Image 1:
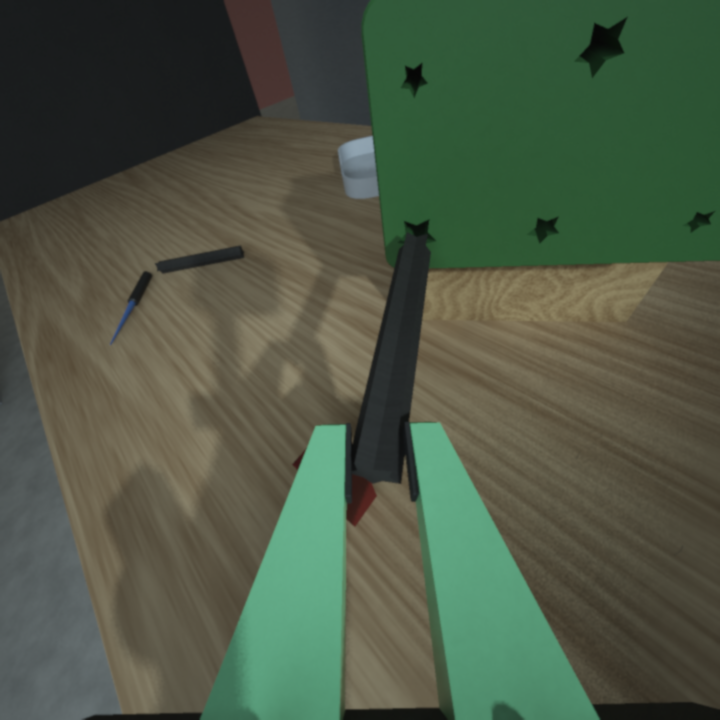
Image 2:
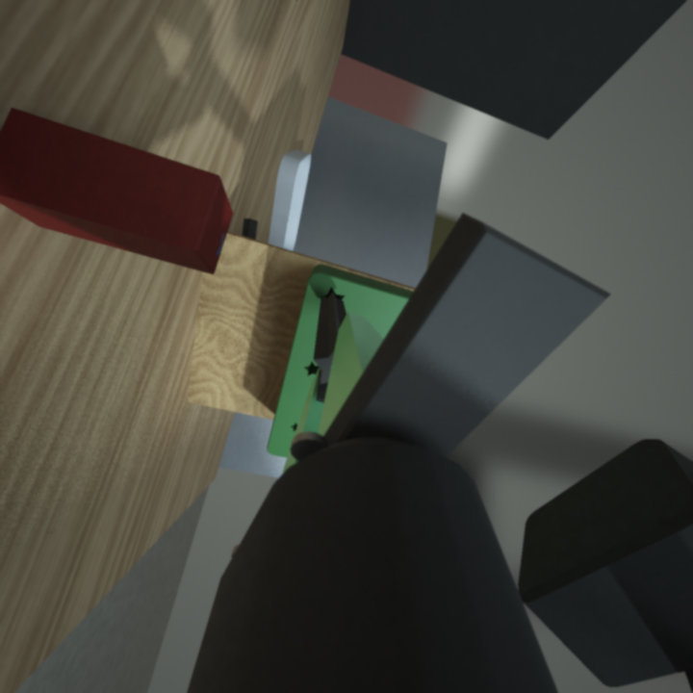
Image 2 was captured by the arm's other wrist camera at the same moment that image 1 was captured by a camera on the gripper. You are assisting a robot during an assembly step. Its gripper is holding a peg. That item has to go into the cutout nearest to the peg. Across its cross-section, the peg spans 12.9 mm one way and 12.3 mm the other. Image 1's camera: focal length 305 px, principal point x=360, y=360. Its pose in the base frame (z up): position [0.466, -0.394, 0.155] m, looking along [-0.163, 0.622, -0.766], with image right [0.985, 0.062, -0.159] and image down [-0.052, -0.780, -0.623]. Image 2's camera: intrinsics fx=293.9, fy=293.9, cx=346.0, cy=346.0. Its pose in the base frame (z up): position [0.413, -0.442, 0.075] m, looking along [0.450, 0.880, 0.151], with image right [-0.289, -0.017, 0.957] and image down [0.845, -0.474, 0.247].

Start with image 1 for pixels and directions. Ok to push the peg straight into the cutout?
Not yet. Twist the peg 7.9° counterclockwise, as seen from its back end. Then guide it straight in.
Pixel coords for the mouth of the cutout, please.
x=416, y=236
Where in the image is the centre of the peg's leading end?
x=415, y=245
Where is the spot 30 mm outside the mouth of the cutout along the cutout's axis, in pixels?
x=410, y=281
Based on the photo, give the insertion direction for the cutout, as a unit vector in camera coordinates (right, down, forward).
[0.18, -0.78, 0.60]
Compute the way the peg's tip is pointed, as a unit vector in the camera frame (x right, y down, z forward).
[0.21, -0.78, 0.59]
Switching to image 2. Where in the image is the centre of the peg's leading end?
x=331, y=303
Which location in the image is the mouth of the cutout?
x=331, y=300
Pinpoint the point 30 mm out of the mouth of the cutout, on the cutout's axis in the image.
x=332, y=314
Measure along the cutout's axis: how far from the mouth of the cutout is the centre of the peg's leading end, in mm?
7.0 mm
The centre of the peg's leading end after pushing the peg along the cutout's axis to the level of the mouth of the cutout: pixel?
x=331, y=300
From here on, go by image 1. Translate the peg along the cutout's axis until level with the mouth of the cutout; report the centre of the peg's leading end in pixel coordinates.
x=416, y=236
